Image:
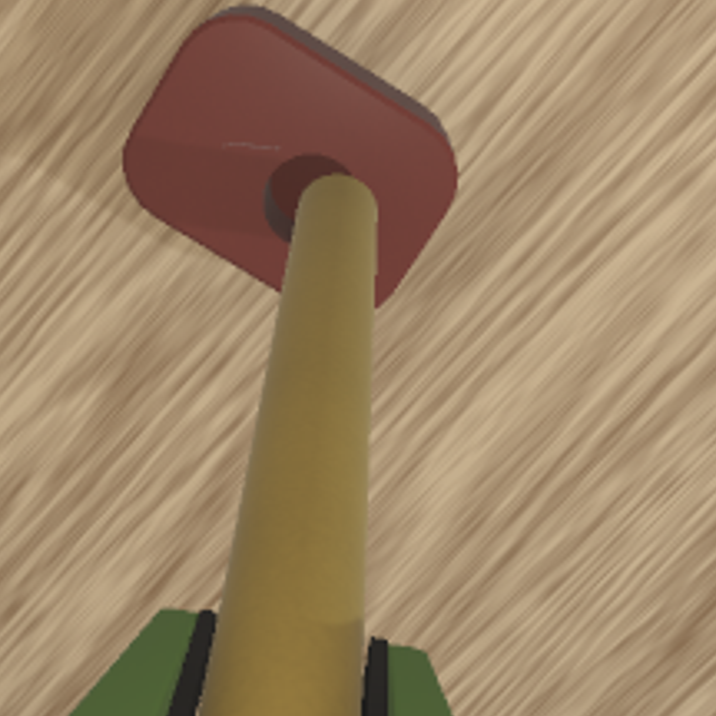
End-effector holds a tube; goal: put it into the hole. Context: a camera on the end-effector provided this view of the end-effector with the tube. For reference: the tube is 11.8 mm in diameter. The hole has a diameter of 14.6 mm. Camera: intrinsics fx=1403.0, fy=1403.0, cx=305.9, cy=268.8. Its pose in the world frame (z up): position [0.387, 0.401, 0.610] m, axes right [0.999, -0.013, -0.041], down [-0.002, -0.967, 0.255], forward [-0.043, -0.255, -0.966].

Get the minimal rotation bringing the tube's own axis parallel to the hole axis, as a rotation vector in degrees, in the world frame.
[-6, 1, 0]
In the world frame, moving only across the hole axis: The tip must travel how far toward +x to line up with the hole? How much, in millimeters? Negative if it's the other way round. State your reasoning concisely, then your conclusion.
Move to the right ≈ -3.9 mm, along [1.00, -0.01, 0.00]
Move toward the bottom of the picture ≈ -1.1 mm, along [-0.01, -1.00, 0.00]
x: -3.9 × 1.0 + -1.1 × -0.01 = -3.9 mm
Answer: -3.9
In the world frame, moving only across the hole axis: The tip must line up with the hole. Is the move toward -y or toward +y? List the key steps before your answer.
Move to the right ≈ -3.9 mm, along [1.00, -0.01, 0.00]
Move toward the bottom of the picture ≈ -1.1 mm, along [-0.01, -1.00, 0.00]
y: -3.9 × -0.01 + -1.1 × -1.0 = 1.1 mm
Answer: +y
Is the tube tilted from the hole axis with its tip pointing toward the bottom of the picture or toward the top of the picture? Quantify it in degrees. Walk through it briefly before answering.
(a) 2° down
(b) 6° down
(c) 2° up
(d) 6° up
Tip at (337, 212)
50 mm back along its center line: (321, 352)
If it were straight, that would be at (328, 307)
The difference has a component of 46.4 px toward the bottom of the picture
At about 8.36 px/mm, that's 46.4 / 8.36 = 5.6 mm
Its back end leans asin(5.6 / 50) = 6° that way, so its tip points toward the top of the picture
Answer: d
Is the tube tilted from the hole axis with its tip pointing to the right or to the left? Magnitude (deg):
right, 1°
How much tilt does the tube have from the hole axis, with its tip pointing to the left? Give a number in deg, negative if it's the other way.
-1
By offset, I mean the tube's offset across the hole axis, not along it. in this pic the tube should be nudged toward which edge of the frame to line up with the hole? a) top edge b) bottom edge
a
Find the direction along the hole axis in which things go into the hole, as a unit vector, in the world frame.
[0.00, 0.00, -1.00]
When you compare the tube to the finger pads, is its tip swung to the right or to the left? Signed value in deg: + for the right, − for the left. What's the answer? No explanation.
-2
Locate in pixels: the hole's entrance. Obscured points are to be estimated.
(311, 202)
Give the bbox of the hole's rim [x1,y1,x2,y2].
[263, 154, 360, 249]
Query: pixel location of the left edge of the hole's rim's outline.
(262, 201)
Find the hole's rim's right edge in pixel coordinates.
(360, 202)
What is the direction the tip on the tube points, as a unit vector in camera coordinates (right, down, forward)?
[0.06, -0.36, 0.93]
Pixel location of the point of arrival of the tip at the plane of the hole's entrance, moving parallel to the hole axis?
(337, 209)
